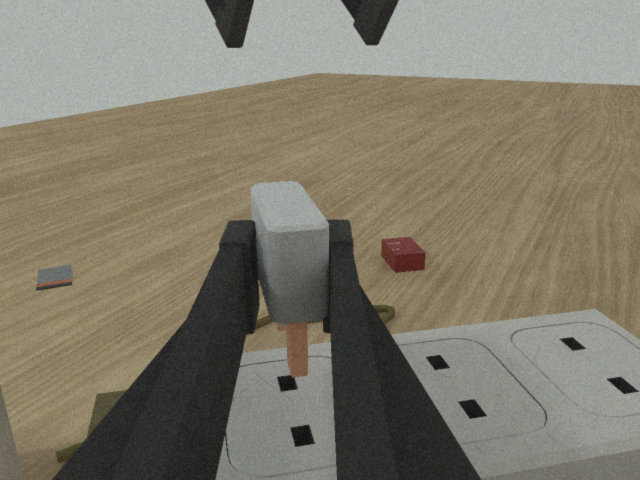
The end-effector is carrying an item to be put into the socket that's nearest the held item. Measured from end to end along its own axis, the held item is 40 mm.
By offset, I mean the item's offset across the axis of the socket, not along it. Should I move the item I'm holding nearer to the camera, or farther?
I should move it nearer.
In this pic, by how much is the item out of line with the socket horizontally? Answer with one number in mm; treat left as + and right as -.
+0.7 mm
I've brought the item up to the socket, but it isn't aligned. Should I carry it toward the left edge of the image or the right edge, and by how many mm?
The right edge, 0.7 mm
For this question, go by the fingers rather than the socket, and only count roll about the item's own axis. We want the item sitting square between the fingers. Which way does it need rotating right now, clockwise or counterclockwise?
It needs rotating clockwise, by 12.2°.
